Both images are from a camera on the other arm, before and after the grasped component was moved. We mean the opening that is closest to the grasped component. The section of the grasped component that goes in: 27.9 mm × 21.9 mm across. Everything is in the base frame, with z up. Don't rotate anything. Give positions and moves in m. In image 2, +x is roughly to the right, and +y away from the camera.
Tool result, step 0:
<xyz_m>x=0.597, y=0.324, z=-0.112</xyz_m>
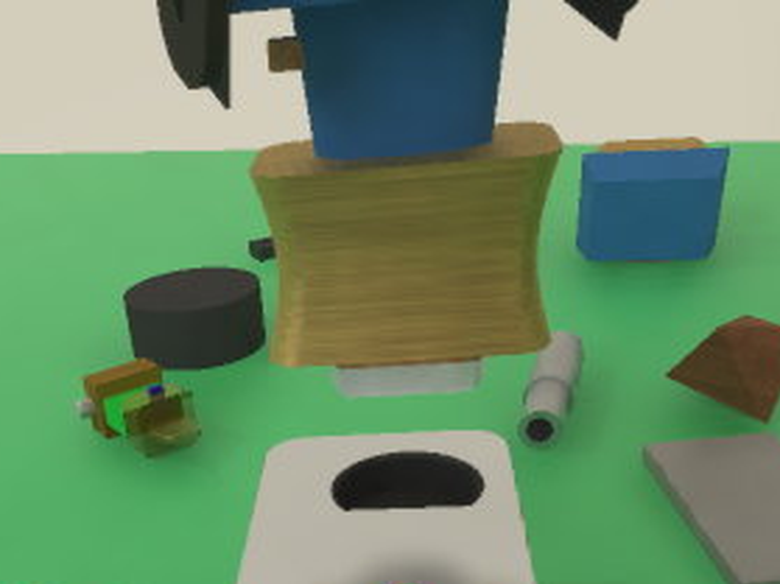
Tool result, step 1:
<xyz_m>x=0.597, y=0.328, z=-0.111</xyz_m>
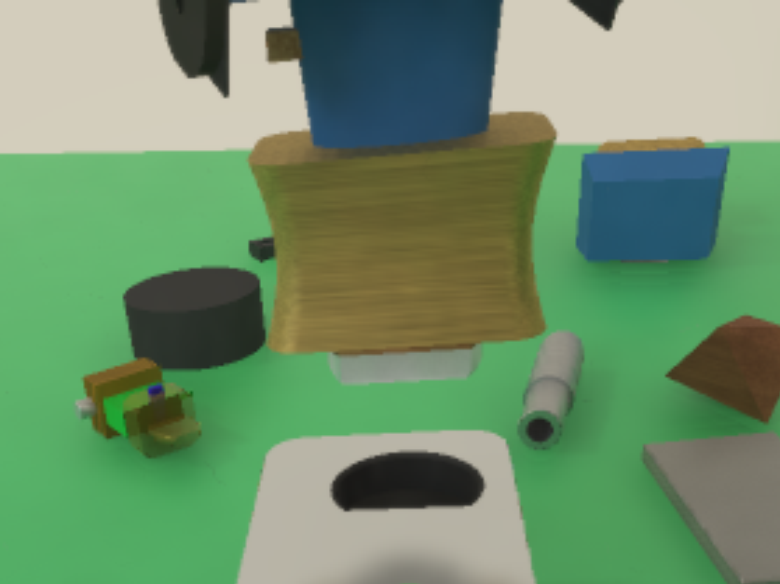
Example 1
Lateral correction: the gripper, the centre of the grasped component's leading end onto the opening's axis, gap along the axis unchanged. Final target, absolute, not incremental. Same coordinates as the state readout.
x=0.597, y=0.328, z=-0.111

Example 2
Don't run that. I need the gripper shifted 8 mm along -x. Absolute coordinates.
x=0.589, y=0.328, z=-0.111
